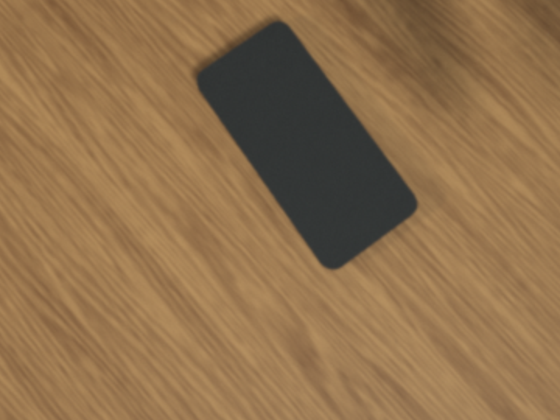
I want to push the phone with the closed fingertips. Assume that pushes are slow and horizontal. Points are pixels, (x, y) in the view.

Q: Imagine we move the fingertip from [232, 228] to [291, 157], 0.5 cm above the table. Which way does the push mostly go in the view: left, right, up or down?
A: up

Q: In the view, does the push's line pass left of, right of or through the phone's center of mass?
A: Through it

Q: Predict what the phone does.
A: It slides along with almost no turn.
